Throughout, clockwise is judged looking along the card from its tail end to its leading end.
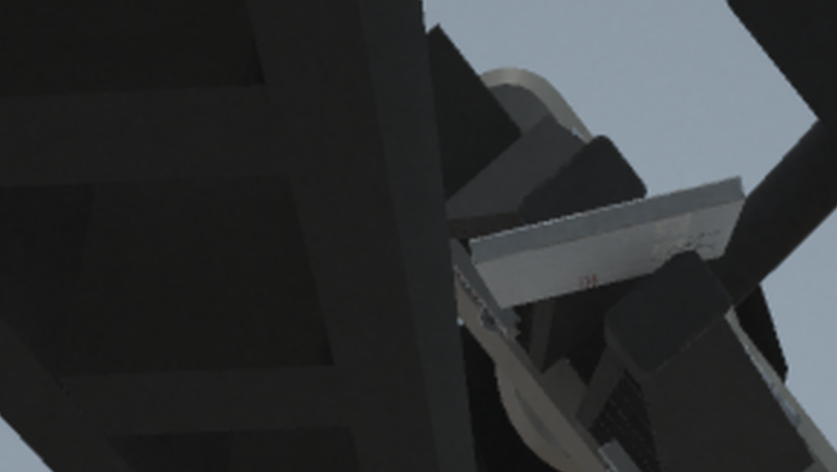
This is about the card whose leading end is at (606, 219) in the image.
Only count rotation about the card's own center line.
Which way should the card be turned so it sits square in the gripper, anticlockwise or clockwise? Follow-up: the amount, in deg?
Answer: 26.2° clockwise
